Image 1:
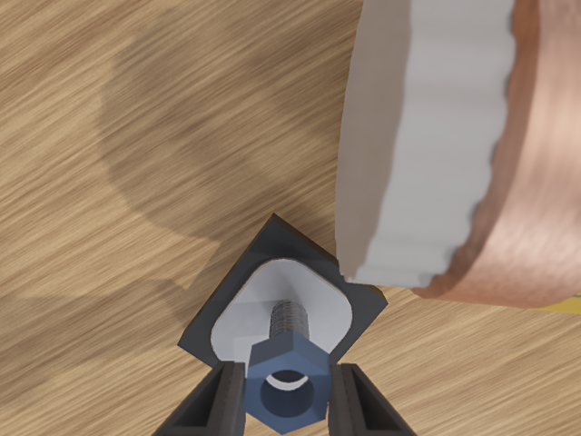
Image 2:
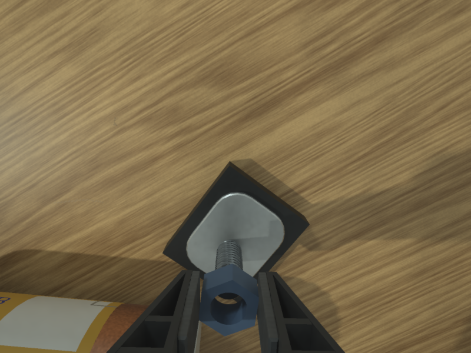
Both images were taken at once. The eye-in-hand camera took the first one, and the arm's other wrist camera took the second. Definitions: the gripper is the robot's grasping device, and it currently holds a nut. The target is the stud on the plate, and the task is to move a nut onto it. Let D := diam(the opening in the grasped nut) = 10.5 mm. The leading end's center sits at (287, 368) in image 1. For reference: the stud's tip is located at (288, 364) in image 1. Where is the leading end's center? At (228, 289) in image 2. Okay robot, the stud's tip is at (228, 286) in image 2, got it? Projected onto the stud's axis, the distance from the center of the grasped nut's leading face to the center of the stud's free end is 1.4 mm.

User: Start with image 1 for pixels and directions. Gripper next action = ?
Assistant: It's lined up and straight, so push it straight on.
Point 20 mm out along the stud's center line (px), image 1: (287, 433)
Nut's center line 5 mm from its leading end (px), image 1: (287, 382)
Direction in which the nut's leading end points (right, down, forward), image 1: [0.00, -0.23, 0.97]
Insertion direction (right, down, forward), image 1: [0.00, -0.23, 0.97]
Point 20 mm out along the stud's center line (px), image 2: (227, 337)
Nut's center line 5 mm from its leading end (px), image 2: (228, 300)
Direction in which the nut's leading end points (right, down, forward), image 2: [0.00, -0.23, 0.97]
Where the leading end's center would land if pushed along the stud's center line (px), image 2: (228, 286)
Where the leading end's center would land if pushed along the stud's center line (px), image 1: (287, 364)
